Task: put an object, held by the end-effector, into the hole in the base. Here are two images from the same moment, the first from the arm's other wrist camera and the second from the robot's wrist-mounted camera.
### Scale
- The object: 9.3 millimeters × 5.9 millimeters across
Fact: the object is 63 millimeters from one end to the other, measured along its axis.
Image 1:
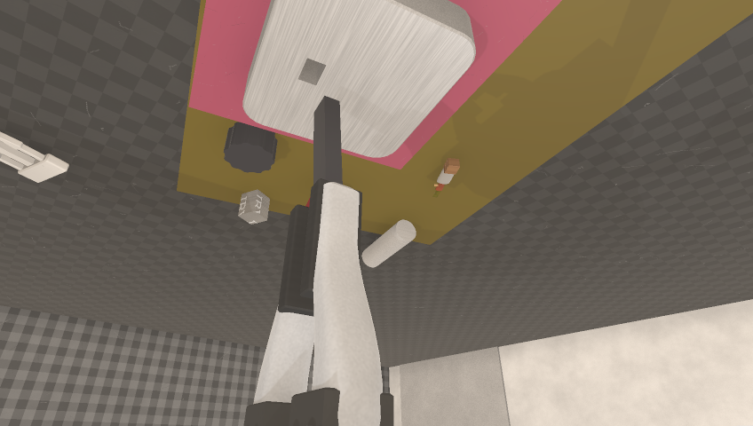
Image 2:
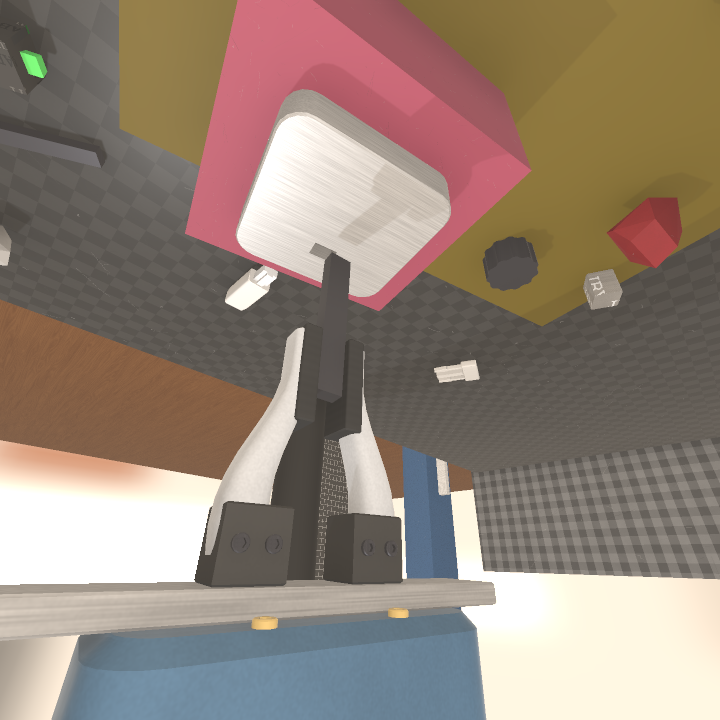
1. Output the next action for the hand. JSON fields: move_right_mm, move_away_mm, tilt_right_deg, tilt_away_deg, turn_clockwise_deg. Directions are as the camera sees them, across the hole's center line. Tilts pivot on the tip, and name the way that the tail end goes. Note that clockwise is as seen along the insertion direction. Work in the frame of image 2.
{"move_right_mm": -6.7, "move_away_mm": 5.6, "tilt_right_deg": 1, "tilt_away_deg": 3, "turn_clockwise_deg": -4}
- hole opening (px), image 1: [311, 72]
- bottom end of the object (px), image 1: [326, 106]
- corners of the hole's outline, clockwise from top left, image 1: [307, 57], [326, 65], [316, 85], [297, 79]
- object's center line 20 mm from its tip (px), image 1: [327, 150]
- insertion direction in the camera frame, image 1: [0.00, -0.87, 0.49]
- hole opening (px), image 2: [322, 252]
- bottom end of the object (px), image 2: [337, 261]
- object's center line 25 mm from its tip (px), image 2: [333, 306]
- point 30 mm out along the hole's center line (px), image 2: [316, 305]
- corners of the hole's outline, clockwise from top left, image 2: [315, 242], [336, 252], [329, 261], [308, 252]
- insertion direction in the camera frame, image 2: [0.03, -0.86, 0.51]
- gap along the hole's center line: 9.9 mm
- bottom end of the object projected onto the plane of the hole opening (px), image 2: [339, 245]
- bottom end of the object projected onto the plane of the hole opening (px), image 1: [327, 87]
